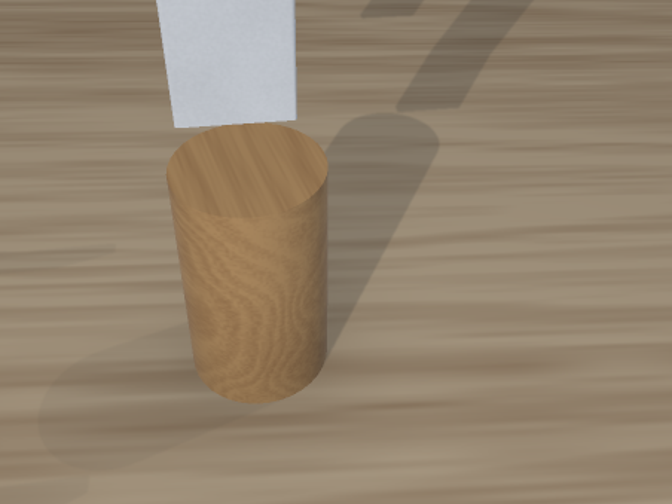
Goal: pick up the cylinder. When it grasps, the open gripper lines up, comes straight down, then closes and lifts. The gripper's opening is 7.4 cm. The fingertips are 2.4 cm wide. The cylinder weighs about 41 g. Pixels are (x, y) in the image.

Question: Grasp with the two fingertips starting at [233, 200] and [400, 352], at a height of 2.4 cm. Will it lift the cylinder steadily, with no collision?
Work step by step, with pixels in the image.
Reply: Way in: clear.
The fingers overlap it by 3.9 cm from their tips.
Width at the pads: 3.6 cm
Once gripped, the pads press on it about 15° from head-on.
Weight: about 41 g
Center of mass: [255, 265], 1.2 cm horizontally from the middle of where it's gripped
The pads can hold that.
Answer: Yes
